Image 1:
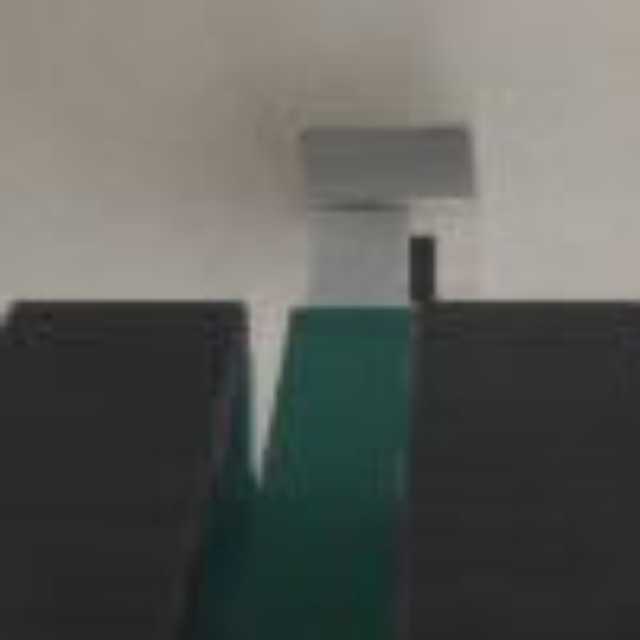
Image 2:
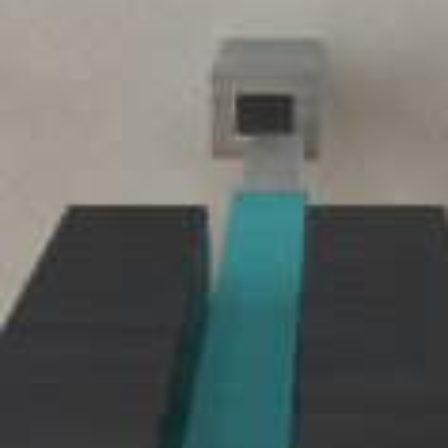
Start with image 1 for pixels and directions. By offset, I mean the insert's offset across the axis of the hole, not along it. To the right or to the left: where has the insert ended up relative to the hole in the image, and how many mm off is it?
To the left, 1.2 mm
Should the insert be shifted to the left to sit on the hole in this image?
No
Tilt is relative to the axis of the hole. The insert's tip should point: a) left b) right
a
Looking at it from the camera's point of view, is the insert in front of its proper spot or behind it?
front
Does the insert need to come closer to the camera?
No.
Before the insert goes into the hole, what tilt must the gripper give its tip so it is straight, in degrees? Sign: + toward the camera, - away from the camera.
+2°
